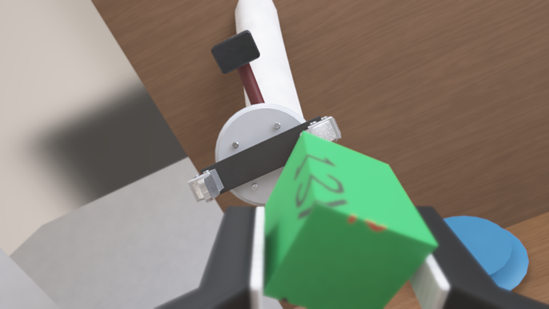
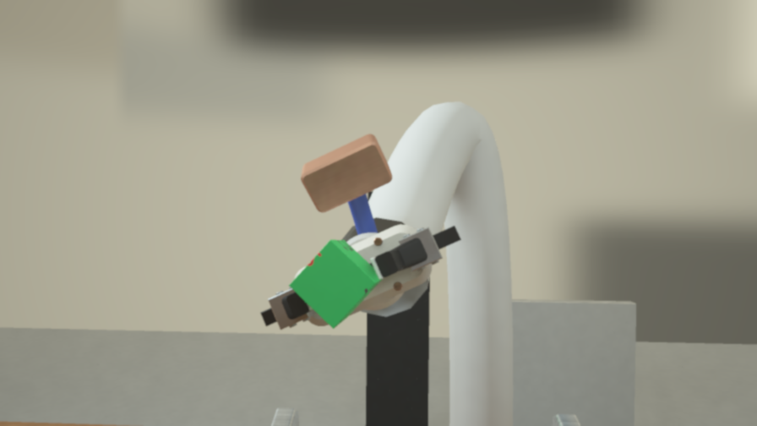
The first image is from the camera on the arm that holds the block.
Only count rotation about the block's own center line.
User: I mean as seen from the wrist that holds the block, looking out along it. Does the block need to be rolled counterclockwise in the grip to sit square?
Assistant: Yes
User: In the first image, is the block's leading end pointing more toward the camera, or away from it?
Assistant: Away
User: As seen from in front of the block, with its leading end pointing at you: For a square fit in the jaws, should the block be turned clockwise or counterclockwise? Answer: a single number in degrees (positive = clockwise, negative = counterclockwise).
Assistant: +23
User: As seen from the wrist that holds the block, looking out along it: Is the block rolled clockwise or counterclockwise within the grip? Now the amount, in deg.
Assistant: Clockwise, 23 degrees
